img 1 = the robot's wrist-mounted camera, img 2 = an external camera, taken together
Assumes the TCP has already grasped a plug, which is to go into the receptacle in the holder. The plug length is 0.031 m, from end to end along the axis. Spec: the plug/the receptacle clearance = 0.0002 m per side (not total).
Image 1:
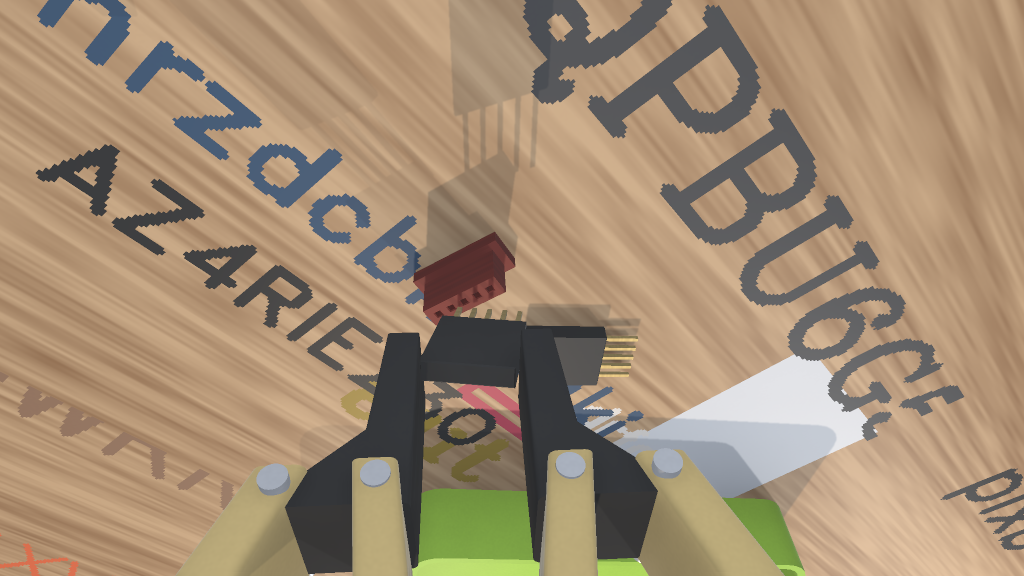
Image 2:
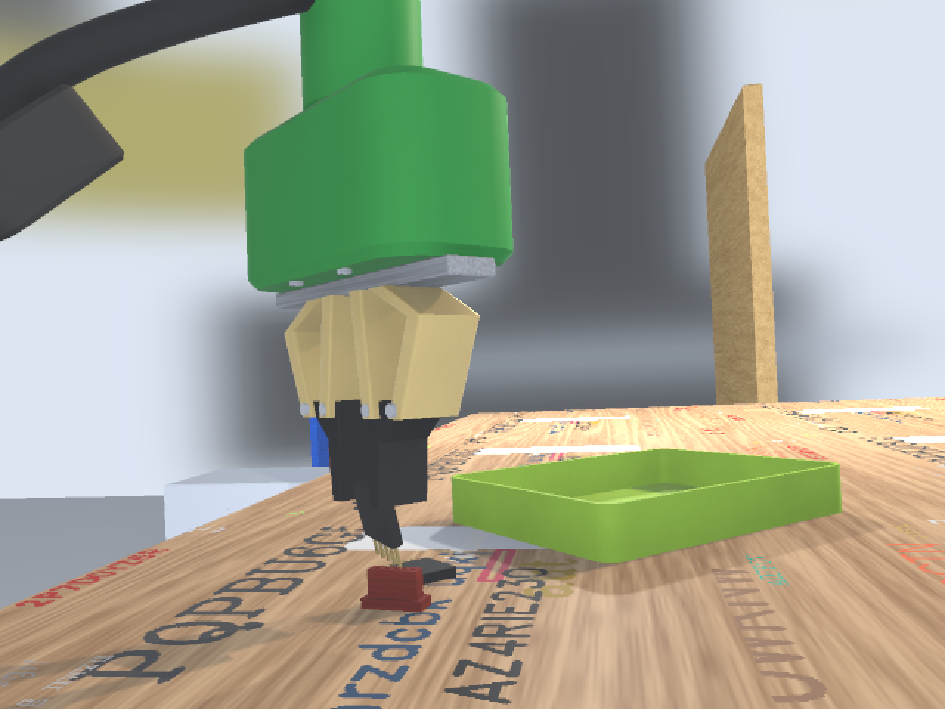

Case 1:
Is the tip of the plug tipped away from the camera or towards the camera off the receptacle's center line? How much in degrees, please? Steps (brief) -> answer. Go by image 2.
If it were straight, the plug would be seen about 77° from end-on
It's seen about 59° from end-on
Its rear end leans 77 - 59 = 18° towards the camera, so its tip points away from the camera
So: 18 deg away
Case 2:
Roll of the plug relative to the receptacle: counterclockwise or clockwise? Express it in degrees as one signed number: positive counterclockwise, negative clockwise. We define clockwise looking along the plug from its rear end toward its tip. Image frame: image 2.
-32
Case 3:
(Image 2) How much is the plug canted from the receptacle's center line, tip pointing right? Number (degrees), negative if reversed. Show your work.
Tip at [389, 560]
20 mm back along its center line: [377, 513]
If it were straight, that would be at [386, 505]
The difference has a component of 9.6 px left
At about 2.78 px/mm, that's 9.6 / 2.78 = 3.5 mm
Its rear end leans asin(3.5 / 20) = 10° that way, so its tip points right
So: 10
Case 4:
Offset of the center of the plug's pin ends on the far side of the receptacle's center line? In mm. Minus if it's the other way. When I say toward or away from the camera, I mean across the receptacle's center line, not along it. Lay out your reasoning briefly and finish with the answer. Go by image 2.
Image 2: tip at [389, 560], receptacle at [394, 568]
Image 1: tip at [489, 311], receptacle at [464, 301]
Let g be the gap along the axis, d the offset away from image 2's camera, and s the offset to the right in image 2
s ≈ -1.8 mm
In image 2 it looks 2.9 mm out along the axis: 0.97 g + 0.24 d = 2.9
In image 1 it looks 5.9 mm across the axis (right is positive): 0.85 d - 0.52 s = 5.9
Solving: g = 1.5 mm, d = 5.8 mm
So: 5.8
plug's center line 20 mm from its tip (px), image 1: [476, 349]
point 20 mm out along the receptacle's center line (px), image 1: [464, 364]
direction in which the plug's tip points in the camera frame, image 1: [0.11, -0.36, 0.93]
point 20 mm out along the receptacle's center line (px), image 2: [392, 512]
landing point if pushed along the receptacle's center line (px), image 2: [389, 564]
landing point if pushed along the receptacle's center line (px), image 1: [489, 306]
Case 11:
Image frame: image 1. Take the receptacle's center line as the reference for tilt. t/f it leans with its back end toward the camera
true
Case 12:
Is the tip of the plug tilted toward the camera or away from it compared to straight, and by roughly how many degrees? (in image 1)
Away from the camera, 19°
